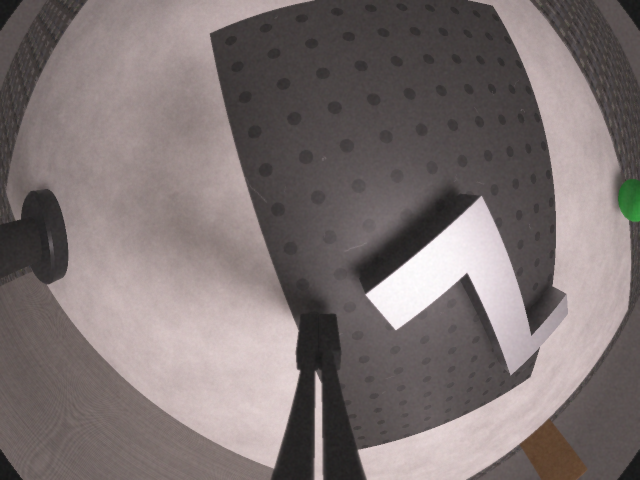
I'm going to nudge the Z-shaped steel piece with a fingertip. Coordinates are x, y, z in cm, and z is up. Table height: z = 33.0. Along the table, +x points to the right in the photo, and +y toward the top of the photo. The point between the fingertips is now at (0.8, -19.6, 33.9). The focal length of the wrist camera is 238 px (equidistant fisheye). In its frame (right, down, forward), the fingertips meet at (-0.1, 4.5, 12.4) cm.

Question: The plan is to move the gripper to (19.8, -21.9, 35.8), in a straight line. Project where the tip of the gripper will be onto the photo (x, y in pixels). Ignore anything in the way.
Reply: (556, 330)

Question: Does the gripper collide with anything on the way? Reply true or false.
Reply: true
